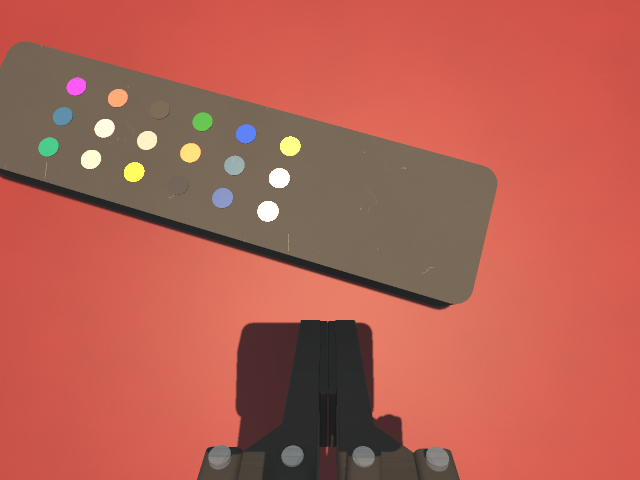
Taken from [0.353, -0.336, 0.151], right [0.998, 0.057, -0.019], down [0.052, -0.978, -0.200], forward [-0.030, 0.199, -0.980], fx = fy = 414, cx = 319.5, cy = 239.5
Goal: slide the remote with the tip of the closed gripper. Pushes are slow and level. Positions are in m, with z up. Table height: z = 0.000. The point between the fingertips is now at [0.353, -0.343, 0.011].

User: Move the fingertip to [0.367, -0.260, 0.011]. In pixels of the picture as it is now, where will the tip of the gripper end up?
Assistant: [376, 114]

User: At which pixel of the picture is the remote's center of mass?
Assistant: [230, 172]

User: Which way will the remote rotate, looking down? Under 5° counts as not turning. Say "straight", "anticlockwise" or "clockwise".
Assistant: anticlockwise

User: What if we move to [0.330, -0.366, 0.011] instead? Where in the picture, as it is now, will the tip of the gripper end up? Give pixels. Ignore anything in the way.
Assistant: [250, 414]

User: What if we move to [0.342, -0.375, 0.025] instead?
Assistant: [283, 463]
